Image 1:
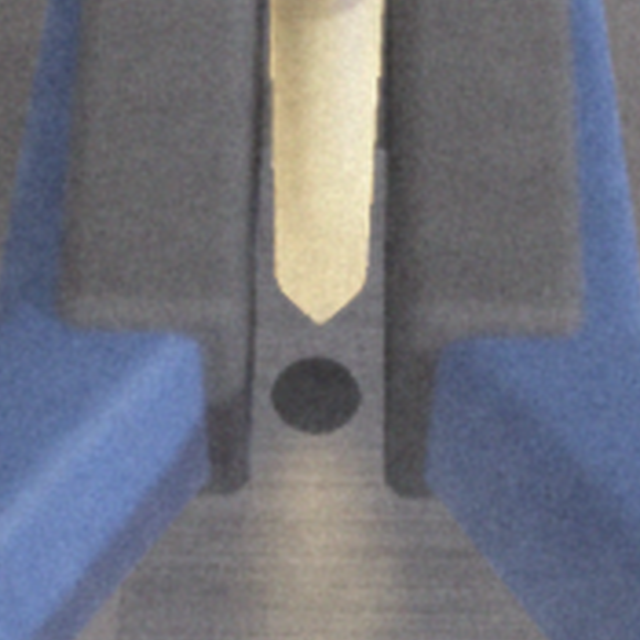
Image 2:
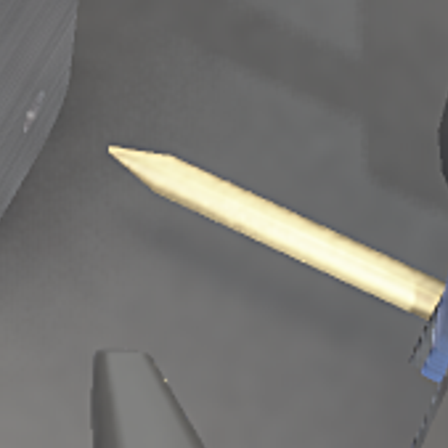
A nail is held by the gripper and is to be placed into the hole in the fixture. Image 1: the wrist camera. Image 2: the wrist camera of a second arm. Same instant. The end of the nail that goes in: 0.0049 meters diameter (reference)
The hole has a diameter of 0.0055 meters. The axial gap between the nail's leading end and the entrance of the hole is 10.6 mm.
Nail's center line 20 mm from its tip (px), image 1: (322, 166)
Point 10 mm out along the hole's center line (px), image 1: (316, 325)
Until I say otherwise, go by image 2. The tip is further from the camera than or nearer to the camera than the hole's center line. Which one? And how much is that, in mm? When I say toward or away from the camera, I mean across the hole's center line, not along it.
0.1 mm further
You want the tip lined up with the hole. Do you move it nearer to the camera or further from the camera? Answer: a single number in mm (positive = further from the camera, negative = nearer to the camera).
-0.1
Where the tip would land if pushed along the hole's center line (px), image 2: (32, 113)
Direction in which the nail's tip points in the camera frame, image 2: [-0.88, -0.42, 0.21]
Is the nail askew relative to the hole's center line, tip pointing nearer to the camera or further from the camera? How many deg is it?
0°
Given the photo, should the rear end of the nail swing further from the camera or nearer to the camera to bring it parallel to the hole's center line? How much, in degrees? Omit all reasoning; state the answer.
0°
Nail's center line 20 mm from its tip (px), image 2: (257, 218)
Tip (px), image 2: (109, 148)
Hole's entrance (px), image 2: (33, 111)
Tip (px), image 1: (320, 317)
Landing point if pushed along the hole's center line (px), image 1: (319, 384)
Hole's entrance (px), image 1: (316, 388)
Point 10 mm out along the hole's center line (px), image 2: (106, 144)
